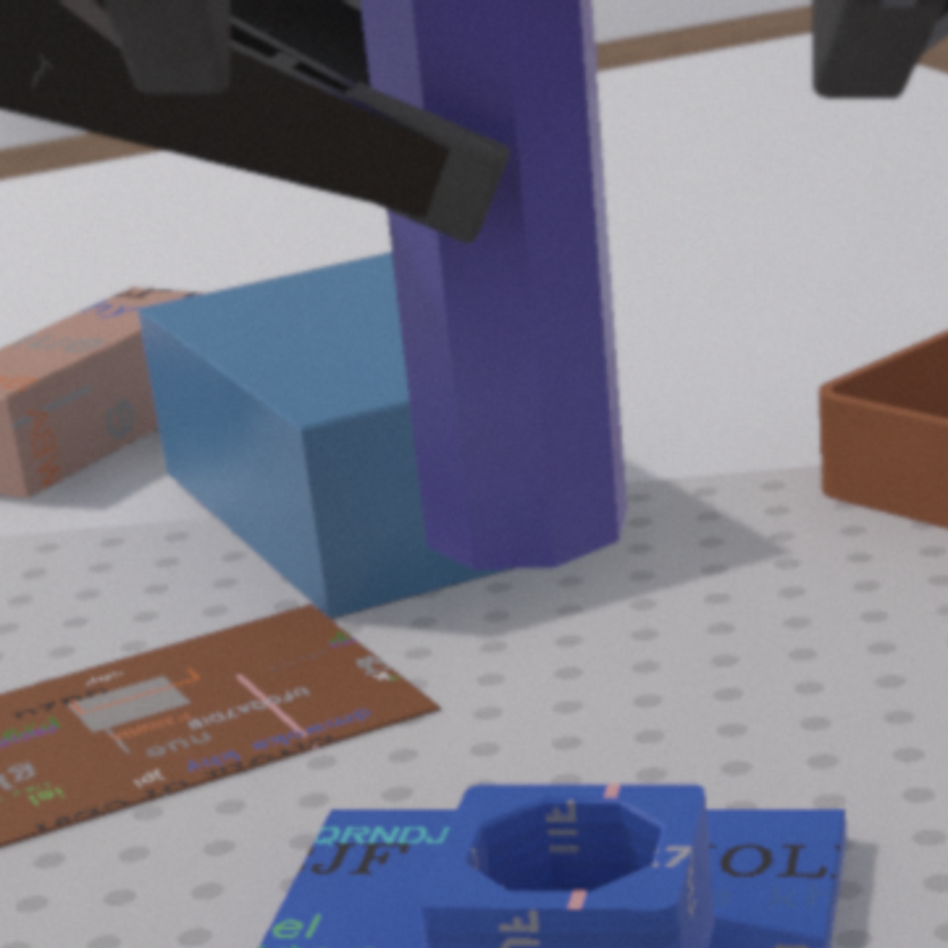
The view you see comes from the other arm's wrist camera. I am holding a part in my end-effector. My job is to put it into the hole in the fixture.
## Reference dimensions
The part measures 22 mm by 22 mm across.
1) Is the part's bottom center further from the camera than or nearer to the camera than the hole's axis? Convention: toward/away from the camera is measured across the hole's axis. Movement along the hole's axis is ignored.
Nearer

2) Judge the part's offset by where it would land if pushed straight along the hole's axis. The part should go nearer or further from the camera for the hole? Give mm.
Further, 1.8 mm.

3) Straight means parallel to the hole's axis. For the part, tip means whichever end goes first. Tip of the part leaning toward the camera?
No

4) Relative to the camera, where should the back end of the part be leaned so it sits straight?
Away from the camera
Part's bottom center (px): [527, 526]
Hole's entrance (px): [565, 843]
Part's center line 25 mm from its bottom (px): [507, 314]
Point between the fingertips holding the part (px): [512, 164]
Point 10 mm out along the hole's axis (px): [558, 771]
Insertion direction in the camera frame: [0.10, 0.85, 0.52]
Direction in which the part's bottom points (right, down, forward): [0.09, 0.82, 0.56]
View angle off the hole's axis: 61°
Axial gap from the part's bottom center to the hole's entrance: 42.6 mm
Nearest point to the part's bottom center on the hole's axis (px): [532, 520]
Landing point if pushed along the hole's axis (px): [561, 850]
